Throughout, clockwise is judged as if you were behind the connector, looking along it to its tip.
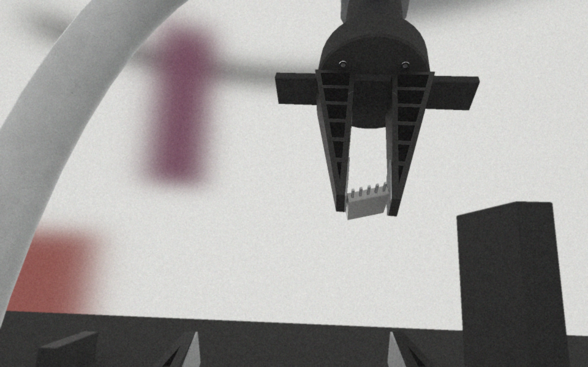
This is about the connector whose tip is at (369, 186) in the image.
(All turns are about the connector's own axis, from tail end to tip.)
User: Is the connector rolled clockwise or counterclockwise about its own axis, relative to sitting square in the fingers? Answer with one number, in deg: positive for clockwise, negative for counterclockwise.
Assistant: +17
